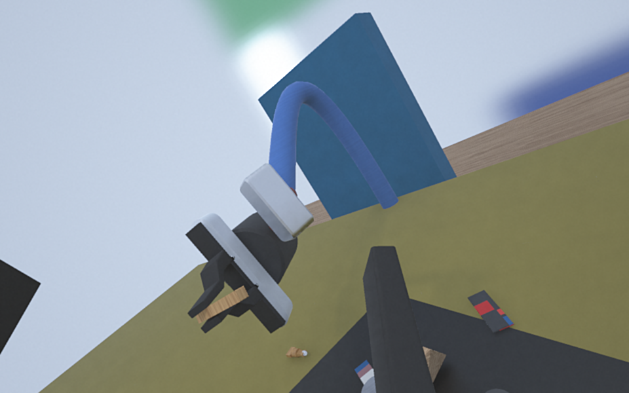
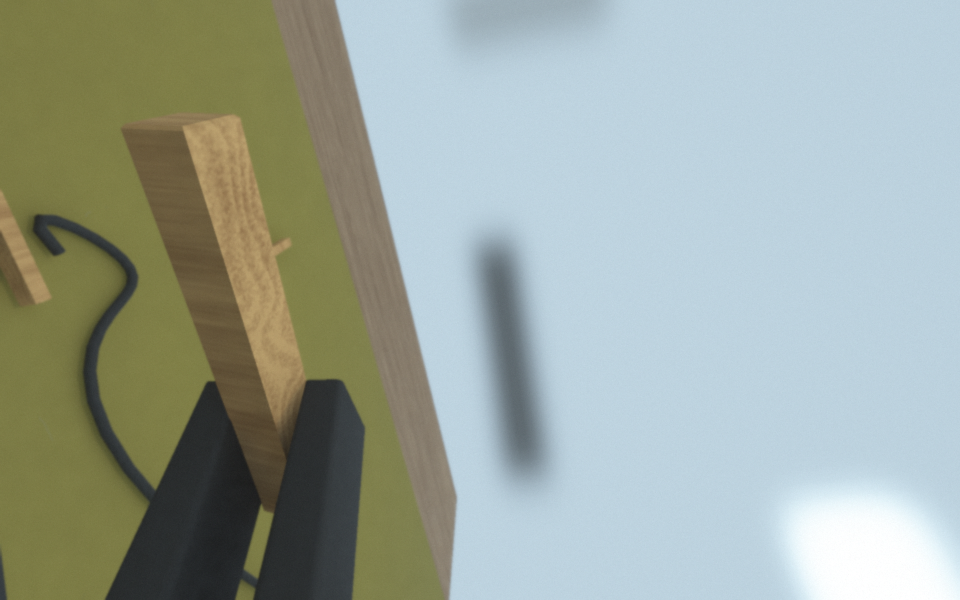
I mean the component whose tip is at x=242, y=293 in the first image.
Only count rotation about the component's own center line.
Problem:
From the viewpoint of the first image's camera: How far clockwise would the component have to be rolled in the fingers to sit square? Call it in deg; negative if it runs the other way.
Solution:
-16
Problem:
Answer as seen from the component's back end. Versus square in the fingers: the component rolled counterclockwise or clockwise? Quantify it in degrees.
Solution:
16 deg counterclockwise
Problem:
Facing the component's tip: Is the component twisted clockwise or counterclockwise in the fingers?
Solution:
clockwise
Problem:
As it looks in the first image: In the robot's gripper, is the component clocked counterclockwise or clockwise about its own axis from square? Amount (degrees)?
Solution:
16 deg clockwise
